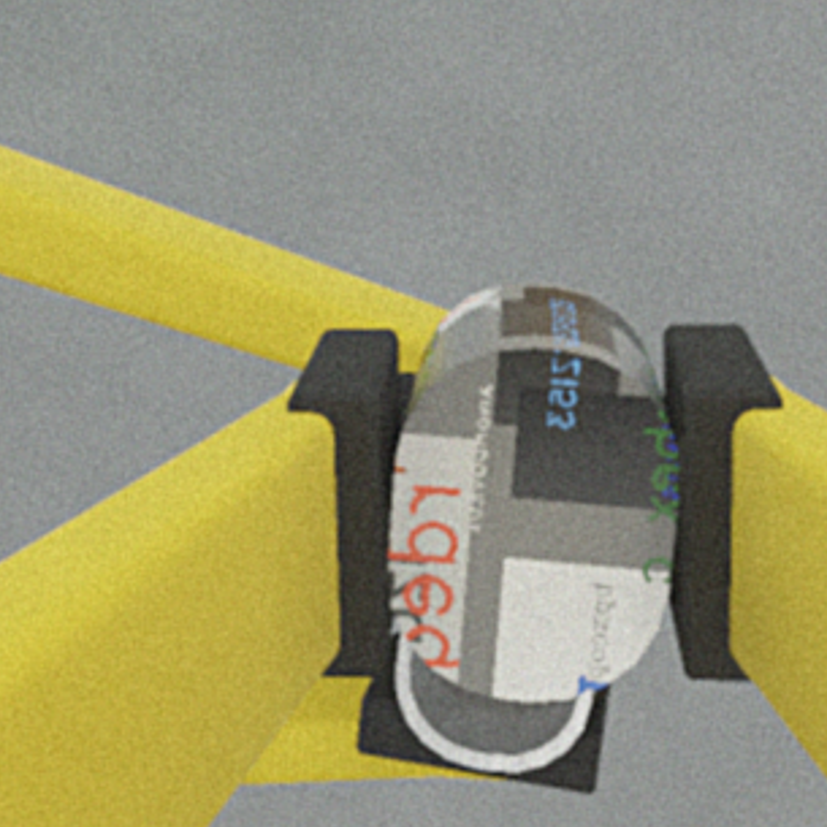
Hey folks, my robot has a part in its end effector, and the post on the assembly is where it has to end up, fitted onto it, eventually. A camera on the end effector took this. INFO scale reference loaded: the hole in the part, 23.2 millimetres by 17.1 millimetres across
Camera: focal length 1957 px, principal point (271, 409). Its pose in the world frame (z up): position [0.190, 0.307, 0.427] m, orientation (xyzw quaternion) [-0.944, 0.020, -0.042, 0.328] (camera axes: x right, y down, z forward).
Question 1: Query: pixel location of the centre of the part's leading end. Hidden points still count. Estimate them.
(530, 435)
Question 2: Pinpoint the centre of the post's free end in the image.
(497, 645)
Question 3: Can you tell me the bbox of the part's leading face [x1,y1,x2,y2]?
[410, 283, 654, 582]
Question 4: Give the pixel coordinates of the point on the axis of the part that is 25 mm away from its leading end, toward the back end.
(531, 524)
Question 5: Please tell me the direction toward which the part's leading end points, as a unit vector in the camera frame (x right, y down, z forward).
[0.13, -0.23, 0.96]
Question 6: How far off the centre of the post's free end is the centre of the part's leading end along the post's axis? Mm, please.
1 mm
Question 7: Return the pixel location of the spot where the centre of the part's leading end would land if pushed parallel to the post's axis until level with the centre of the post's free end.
(532, 432)
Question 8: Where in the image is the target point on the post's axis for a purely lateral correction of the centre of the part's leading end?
(496, 649)
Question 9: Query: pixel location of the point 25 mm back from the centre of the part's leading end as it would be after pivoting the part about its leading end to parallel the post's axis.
(494, 518)
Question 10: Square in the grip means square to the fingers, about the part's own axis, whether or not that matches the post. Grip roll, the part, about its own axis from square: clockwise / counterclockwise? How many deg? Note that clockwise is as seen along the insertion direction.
clockwise, 5°
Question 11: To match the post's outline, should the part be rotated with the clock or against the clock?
with
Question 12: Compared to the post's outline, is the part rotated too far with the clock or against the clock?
against
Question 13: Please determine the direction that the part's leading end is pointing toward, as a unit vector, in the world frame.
[0.22, 0.77, -0.60]
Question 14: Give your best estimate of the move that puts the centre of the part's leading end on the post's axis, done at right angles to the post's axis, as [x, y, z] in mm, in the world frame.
[-2.0, -11.2, -15.1]
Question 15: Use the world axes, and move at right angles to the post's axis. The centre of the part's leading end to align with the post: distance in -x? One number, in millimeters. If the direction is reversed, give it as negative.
2
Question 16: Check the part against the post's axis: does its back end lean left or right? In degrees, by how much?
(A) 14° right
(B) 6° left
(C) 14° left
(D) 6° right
D
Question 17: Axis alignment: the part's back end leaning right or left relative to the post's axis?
right
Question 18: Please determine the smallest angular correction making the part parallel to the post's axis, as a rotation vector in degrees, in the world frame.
[-1, -3, -5]
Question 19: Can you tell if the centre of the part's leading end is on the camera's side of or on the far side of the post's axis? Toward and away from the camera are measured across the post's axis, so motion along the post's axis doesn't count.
camera's side
